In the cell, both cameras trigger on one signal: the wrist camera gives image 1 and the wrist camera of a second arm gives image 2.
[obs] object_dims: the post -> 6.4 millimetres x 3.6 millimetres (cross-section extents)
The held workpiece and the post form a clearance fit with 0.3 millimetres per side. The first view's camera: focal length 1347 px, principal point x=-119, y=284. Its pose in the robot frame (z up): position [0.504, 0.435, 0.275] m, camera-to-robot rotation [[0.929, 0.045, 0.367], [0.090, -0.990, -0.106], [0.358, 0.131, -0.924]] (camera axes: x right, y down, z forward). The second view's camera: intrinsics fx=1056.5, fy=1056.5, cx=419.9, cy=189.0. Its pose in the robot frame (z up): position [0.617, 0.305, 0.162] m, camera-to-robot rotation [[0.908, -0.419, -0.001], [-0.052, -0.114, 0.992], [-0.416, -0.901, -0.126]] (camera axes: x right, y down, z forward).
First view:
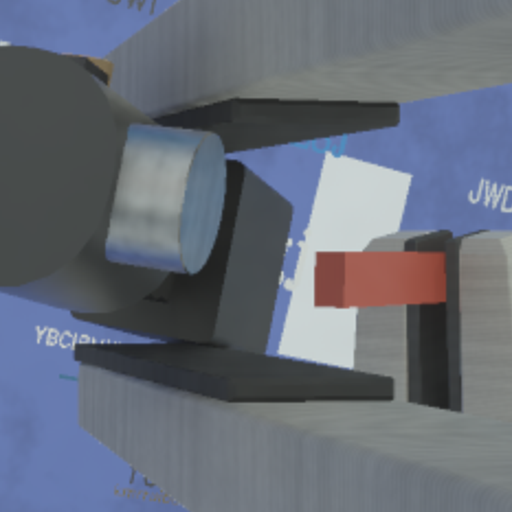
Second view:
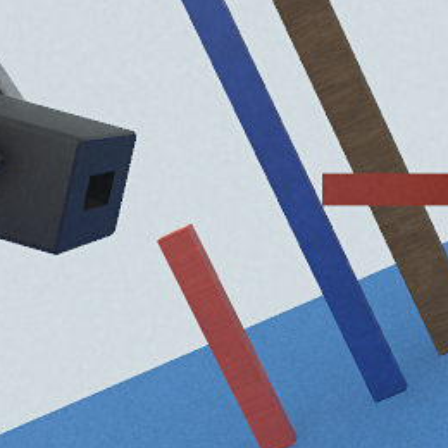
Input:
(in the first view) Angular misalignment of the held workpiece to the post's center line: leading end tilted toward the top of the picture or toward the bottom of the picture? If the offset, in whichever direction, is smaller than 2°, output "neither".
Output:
Down
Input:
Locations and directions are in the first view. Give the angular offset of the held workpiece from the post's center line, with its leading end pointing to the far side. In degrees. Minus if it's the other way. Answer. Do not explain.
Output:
16
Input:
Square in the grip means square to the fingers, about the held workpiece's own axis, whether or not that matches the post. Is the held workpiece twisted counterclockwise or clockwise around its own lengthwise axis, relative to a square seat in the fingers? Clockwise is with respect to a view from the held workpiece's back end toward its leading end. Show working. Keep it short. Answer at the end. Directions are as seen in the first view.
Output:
Across its leading end, its midline runs from x=200, y=348 to x=230, y=193
Square in the fingers, that would run from x=211, y=349 to x=219, y=192
So it's rolled about 8° clockwise
Final answer: Clockwise
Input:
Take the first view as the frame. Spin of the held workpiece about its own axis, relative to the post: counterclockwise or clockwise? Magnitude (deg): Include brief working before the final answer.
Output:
Across its leading end, its midline runs from x=200, y=348 to x=230, y=193
Matched to the post, that would run from x=209, y=349 to x=220, y=192
So it's rolled about 7° clockwise
Final answer: Clockwise, 7°
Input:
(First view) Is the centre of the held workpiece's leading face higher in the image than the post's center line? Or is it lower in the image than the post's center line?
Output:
Higher
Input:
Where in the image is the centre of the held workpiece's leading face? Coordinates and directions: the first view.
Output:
x=215, y=270
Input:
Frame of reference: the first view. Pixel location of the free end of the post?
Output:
x=329, y=279
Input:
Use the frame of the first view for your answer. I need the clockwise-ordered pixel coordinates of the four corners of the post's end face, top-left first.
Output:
x=315, y=251, x=345, y=251, x=344, y=308, x=314, y=307
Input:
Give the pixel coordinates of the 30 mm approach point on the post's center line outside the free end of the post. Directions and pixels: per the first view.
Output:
x=190, y=283
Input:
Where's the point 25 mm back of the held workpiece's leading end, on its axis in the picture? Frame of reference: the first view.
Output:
x=140, y=234
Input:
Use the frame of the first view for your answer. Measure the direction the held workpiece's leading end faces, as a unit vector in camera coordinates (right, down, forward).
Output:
[0.47, 0.11, 0.88]
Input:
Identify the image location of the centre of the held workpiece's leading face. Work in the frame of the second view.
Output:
x=99, y=190
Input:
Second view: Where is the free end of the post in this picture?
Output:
x=323, y=189
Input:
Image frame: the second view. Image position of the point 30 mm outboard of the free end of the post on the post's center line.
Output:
x=51, y=189
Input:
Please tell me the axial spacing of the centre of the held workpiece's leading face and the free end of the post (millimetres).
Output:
25.1 mm
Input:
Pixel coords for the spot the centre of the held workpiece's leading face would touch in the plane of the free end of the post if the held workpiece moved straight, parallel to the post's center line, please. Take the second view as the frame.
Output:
x=323, y=190
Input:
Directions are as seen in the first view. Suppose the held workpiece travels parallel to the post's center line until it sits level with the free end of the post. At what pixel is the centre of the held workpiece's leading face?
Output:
x=328, y=269
